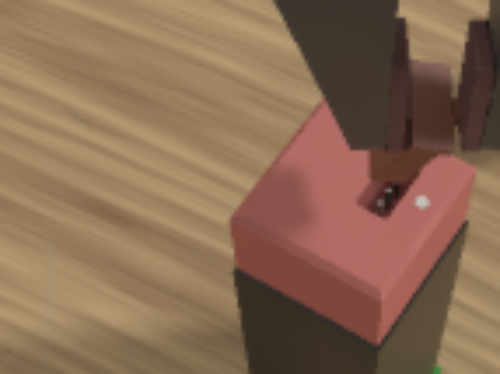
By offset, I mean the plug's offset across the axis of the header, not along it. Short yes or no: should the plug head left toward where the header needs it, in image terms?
No
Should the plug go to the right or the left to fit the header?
It should go to the right.
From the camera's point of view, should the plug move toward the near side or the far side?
Toward the far side.
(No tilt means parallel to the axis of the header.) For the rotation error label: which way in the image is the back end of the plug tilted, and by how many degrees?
Right, 17.2°
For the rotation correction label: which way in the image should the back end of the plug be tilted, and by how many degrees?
Left, 17.2°
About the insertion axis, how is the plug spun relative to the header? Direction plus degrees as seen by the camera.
CCW 34.4°
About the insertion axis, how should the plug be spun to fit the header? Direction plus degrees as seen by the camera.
CW 34.4°
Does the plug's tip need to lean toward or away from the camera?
It needs to lean toward the camera.
